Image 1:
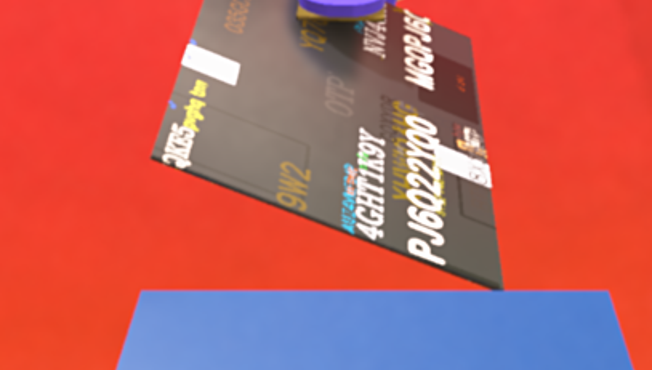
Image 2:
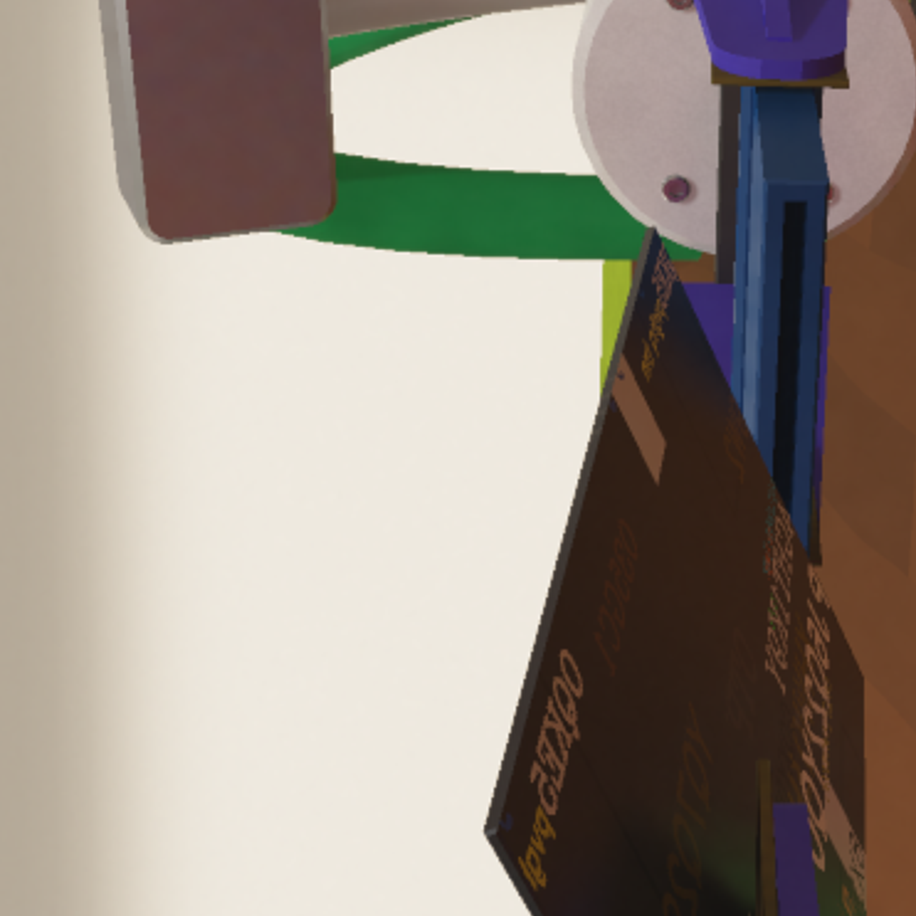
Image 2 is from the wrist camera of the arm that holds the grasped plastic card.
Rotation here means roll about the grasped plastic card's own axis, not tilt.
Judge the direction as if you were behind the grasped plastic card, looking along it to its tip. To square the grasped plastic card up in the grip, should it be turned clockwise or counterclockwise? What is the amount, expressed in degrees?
Clockwise, 23°
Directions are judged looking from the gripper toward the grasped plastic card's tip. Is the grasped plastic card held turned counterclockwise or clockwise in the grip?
Counterclockwise
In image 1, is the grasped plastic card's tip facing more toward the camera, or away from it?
Toward
